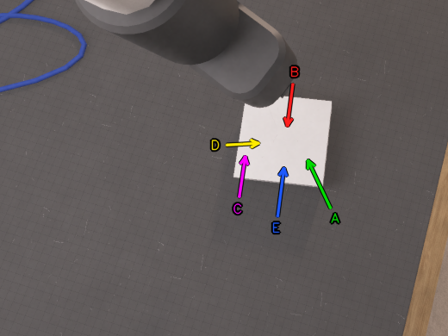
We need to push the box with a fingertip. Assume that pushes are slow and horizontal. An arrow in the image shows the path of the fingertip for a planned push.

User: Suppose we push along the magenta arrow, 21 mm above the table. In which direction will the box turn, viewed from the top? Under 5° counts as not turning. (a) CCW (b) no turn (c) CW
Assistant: c

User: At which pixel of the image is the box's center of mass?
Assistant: (285, 141)

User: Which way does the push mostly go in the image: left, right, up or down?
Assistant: up

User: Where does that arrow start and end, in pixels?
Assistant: From (239, 196) to (245, 156)
